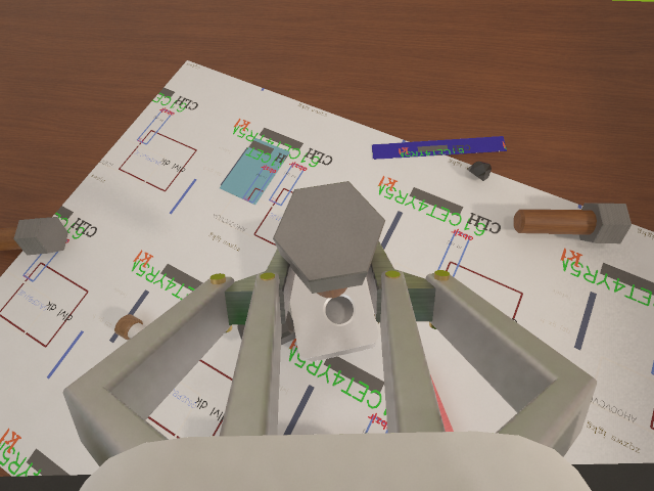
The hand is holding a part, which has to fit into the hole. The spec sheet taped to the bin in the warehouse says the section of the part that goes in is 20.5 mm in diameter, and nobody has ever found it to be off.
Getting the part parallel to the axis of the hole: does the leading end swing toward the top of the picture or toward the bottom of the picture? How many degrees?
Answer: 4 degrees down
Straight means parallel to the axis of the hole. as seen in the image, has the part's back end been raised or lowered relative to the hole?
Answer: it's been lowered.
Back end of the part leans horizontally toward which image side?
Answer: Right
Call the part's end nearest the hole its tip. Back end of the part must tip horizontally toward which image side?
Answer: Left
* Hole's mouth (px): (339, 309)
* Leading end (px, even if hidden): (330, 279)
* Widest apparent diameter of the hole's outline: 28 px
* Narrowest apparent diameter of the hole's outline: 28 px
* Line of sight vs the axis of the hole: 12 degrees
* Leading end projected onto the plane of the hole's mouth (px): (339, 310)
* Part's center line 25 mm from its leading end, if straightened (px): (325, 264)
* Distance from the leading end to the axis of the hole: 0.9 mm
